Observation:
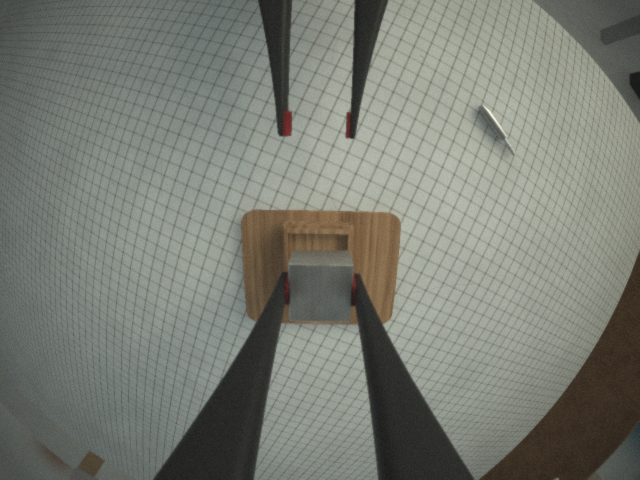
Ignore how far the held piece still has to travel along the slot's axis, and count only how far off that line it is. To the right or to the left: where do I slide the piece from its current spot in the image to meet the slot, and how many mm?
To the left, 2.4 mm
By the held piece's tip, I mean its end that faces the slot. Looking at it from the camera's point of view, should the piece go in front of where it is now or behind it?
front
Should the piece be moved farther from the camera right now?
No
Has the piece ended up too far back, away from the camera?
Yes
